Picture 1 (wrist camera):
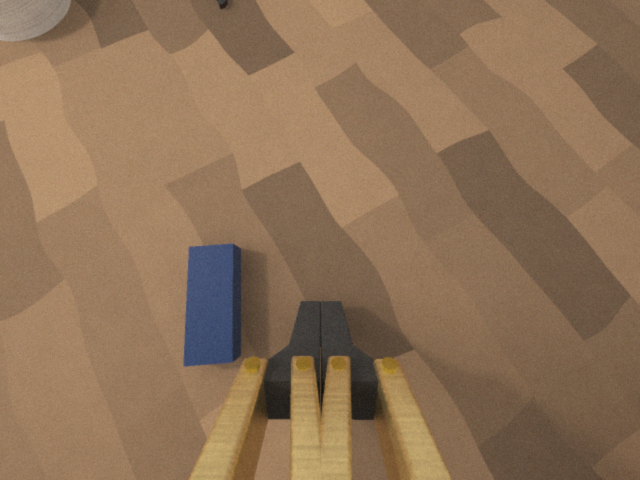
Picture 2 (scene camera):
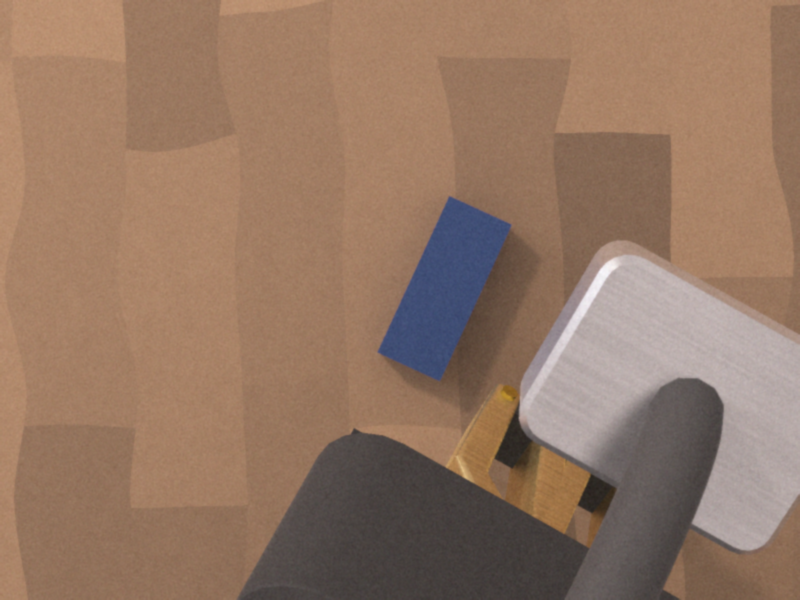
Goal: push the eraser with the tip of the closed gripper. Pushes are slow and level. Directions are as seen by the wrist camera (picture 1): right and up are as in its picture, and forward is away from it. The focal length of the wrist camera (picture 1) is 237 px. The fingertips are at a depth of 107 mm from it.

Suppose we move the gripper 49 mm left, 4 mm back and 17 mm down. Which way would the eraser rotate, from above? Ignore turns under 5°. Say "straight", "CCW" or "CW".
CW
